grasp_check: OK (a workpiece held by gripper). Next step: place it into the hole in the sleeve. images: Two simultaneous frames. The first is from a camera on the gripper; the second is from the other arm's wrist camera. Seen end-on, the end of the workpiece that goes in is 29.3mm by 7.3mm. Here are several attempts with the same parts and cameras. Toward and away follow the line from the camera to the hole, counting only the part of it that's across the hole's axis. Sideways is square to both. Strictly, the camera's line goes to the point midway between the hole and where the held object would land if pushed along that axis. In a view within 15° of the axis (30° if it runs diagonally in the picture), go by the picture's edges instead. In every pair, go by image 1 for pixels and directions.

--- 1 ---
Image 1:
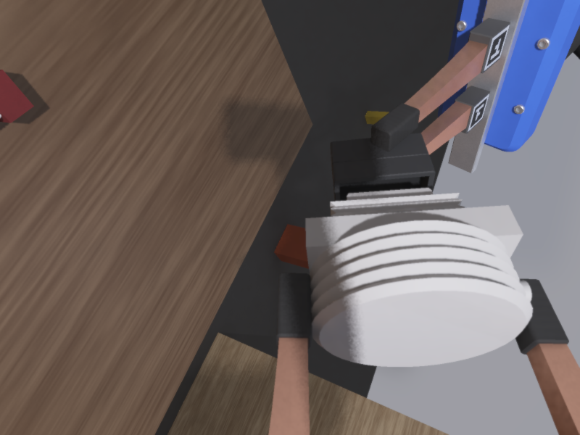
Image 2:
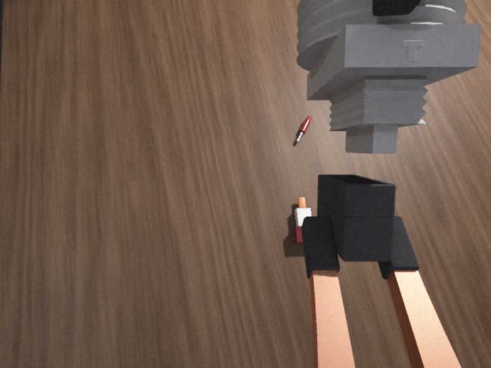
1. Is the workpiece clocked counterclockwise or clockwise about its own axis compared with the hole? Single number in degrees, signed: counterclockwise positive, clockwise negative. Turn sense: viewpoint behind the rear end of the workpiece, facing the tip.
-1

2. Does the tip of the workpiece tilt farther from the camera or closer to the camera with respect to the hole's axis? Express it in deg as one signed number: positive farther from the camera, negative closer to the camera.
0

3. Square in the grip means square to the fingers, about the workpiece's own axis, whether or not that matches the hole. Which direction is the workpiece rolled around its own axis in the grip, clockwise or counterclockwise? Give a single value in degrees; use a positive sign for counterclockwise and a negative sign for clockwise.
8

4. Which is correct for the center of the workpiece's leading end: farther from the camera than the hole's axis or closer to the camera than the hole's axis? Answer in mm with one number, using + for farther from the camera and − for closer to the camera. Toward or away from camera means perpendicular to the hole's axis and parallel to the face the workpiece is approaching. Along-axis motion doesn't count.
-5.5

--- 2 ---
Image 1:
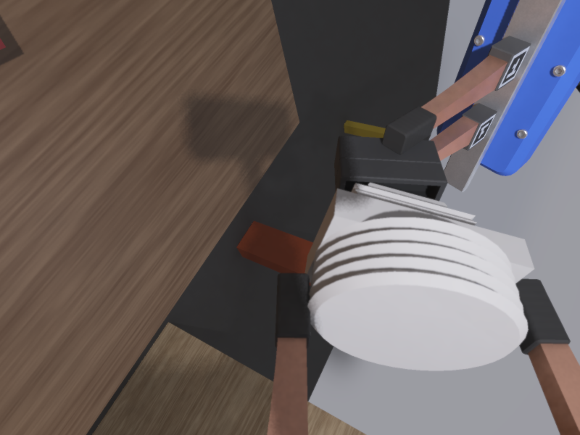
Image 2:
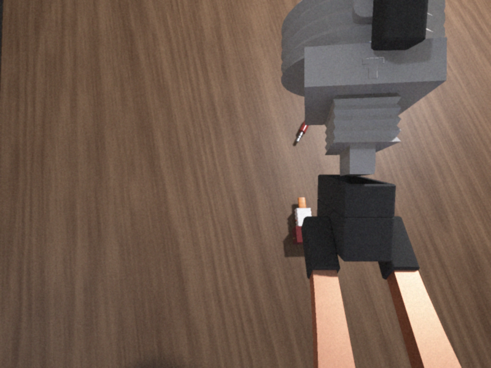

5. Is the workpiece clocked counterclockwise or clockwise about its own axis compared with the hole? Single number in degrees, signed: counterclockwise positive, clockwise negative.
-11

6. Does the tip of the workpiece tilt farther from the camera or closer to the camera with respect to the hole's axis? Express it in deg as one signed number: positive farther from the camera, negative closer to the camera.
3

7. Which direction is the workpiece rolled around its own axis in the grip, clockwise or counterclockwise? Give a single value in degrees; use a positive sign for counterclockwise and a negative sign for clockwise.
-11

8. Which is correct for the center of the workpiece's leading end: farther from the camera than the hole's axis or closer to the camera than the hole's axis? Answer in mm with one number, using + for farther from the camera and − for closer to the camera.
1.8

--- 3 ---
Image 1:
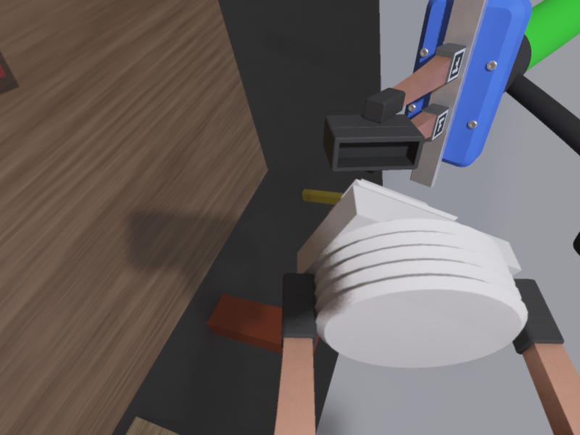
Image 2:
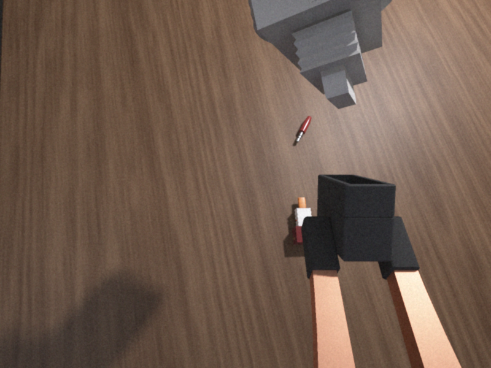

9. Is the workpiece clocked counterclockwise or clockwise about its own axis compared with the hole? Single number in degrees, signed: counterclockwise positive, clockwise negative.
-23

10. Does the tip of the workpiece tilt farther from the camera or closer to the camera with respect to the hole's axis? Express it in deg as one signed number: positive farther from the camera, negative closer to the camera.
-7

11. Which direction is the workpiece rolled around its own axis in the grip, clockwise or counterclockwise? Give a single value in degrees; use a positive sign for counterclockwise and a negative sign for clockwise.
-23

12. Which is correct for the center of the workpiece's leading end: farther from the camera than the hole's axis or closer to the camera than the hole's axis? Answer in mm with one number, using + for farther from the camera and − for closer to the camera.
0.7

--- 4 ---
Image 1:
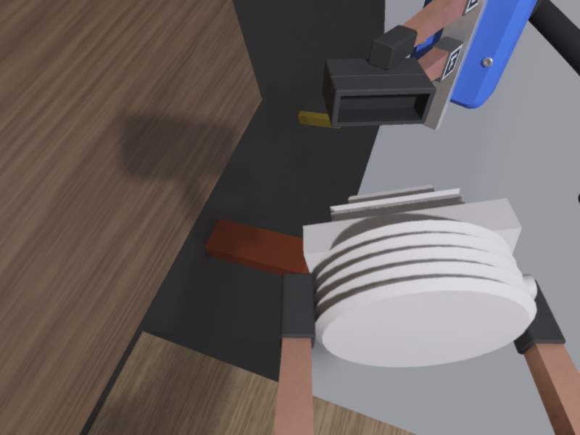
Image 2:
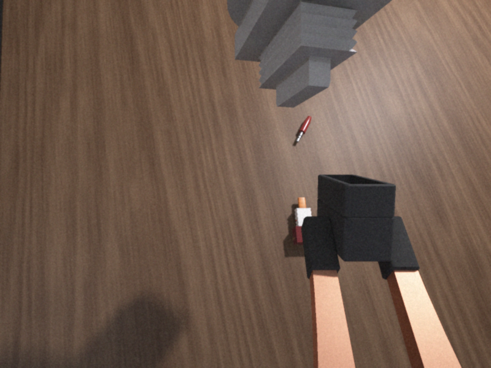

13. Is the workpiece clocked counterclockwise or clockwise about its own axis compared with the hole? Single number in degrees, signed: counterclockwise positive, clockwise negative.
14

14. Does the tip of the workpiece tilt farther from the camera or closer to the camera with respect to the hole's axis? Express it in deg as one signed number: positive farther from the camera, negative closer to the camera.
3

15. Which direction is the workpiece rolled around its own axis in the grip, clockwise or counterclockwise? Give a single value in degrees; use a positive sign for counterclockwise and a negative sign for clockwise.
14

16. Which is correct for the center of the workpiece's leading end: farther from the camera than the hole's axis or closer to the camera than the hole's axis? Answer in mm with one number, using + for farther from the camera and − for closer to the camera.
15.7

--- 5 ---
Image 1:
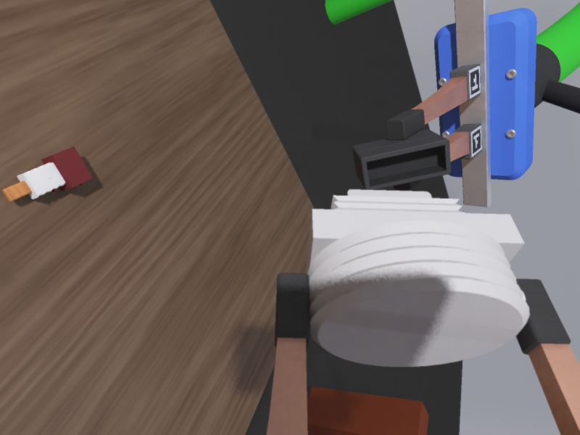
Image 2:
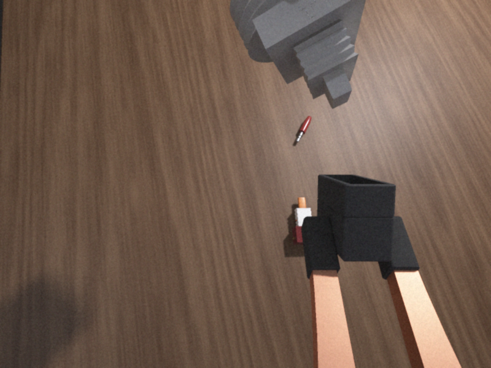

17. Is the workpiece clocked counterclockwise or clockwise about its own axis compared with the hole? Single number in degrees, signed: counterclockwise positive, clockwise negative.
-14

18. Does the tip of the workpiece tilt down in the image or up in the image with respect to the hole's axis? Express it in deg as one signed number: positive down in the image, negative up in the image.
-25

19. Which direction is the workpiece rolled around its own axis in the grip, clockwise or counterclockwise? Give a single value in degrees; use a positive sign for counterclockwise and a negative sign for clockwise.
0

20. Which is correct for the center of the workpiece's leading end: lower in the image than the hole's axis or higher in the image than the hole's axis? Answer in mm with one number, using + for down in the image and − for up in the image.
3.2

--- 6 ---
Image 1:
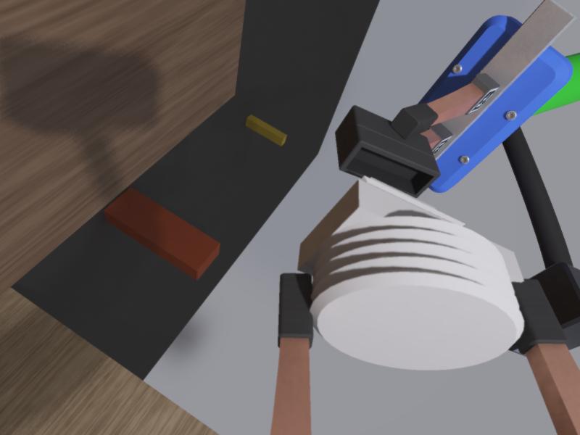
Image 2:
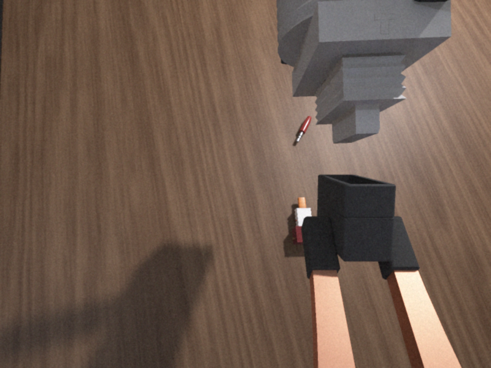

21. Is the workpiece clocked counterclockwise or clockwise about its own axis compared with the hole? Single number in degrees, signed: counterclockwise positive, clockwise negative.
-1

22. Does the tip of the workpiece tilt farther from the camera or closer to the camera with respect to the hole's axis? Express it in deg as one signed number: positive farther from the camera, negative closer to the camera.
3

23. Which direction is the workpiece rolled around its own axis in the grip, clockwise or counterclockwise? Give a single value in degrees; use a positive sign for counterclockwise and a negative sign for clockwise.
-25
